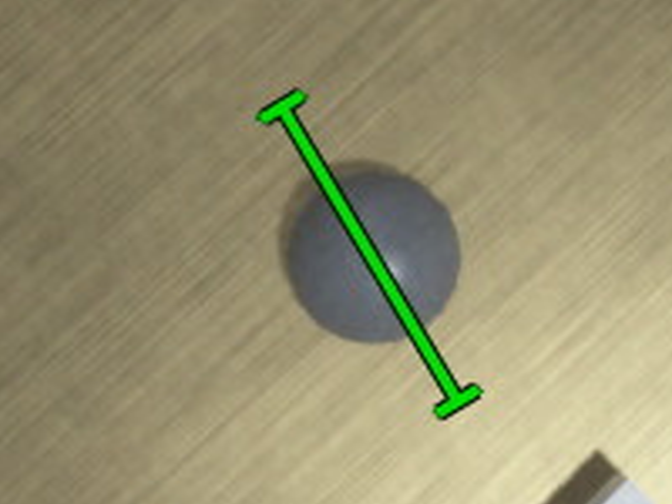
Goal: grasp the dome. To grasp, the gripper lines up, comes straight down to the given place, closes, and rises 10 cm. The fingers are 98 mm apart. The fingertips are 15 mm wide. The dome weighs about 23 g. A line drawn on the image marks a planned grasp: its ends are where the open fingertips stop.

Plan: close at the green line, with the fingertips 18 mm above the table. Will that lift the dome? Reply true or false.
false
